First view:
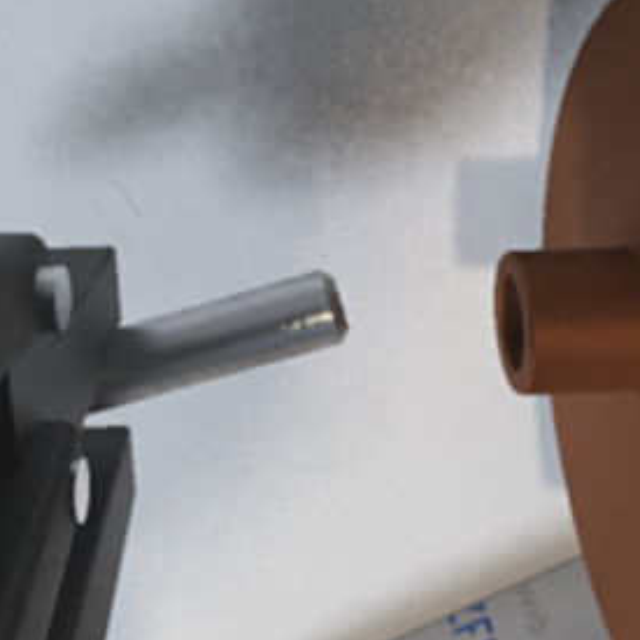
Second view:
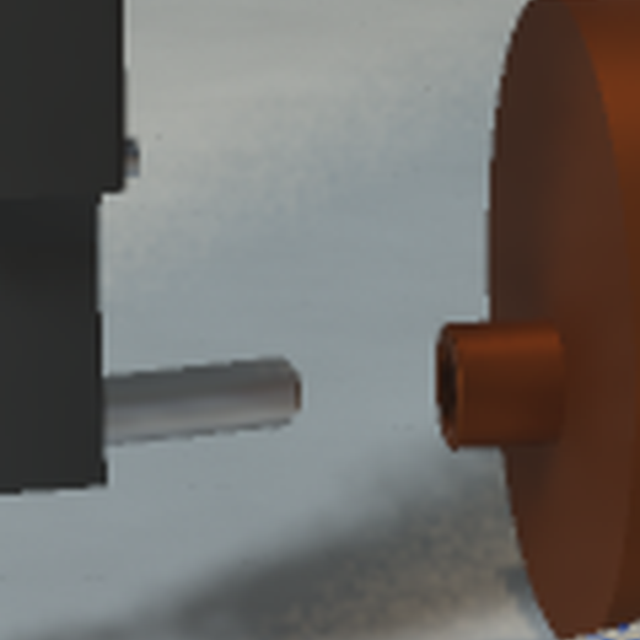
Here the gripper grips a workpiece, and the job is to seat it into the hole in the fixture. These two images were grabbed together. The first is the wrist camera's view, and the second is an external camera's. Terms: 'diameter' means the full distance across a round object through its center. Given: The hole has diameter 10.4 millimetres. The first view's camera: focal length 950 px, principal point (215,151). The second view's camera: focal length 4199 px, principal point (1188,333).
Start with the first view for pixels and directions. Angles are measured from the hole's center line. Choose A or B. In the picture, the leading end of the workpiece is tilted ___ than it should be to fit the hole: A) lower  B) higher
B

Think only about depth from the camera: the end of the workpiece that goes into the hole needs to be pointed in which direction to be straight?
Away from the camera
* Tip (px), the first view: (342,303)
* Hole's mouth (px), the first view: (510,322)
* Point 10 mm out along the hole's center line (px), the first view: (418,325)
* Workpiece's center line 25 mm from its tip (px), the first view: (127,364)
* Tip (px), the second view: (292,390)
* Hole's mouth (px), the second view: (446,386)
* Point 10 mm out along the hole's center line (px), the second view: (364,391)
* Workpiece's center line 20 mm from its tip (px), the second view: (134,407)
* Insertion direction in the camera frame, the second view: [0.93, -0.05, 0.36]
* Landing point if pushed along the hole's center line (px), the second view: (442,382)
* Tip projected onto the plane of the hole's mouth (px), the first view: (510,297)
